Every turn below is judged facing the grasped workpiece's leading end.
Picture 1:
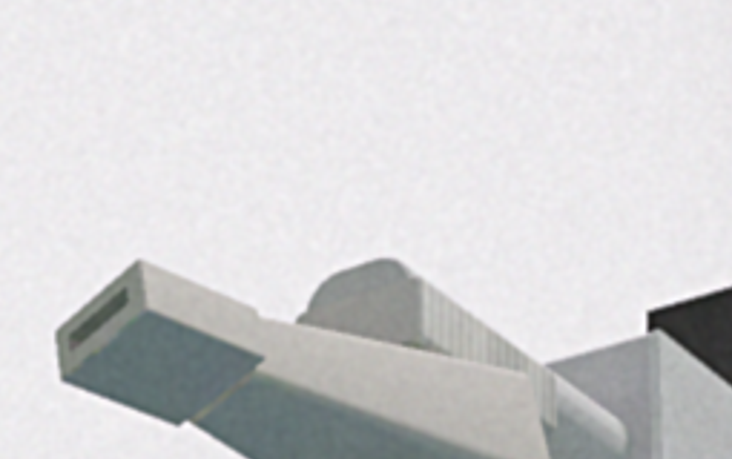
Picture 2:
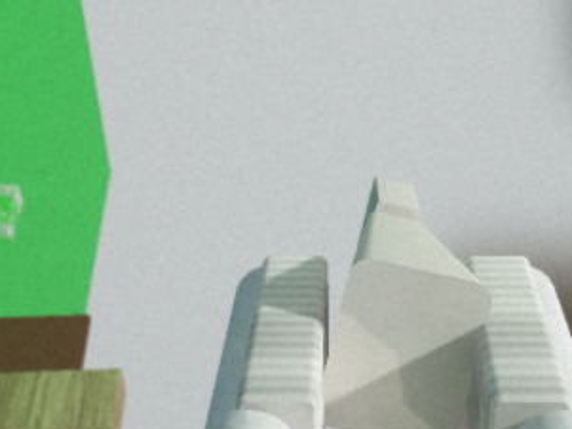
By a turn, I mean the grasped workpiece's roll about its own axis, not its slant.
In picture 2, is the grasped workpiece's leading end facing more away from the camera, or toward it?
Away
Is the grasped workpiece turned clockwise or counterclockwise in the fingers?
Counterclockwise
